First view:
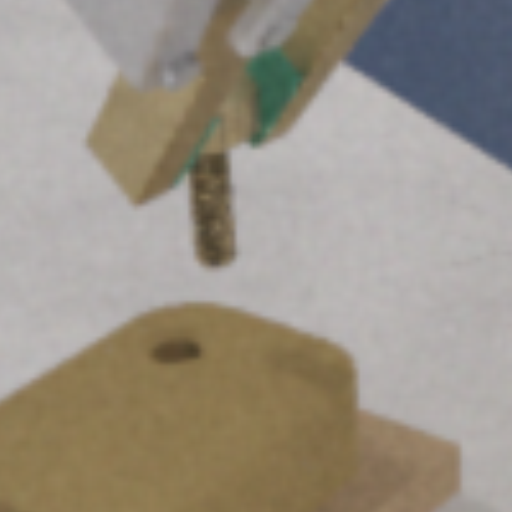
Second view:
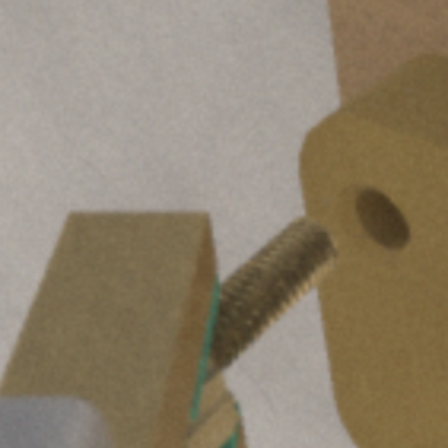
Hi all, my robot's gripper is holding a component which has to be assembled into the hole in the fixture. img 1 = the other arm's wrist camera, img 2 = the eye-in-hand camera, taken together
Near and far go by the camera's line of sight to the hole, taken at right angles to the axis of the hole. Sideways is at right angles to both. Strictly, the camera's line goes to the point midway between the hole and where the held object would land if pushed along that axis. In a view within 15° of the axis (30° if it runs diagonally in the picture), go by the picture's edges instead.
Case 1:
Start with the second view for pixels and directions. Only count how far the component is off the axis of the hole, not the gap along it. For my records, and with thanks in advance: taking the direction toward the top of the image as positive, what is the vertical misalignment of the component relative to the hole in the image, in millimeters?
+2.3 mm
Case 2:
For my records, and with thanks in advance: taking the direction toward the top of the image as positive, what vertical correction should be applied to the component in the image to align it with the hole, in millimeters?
-2.3 mm
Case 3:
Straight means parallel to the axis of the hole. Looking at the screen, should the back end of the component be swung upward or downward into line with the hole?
upward
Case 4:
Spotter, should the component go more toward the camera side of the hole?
No
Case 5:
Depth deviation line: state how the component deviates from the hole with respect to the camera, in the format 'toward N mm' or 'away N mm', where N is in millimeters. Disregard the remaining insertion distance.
toward 6.9 mm
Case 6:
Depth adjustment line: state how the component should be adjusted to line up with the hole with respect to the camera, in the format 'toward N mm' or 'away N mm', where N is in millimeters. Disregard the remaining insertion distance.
away 6.9 mm
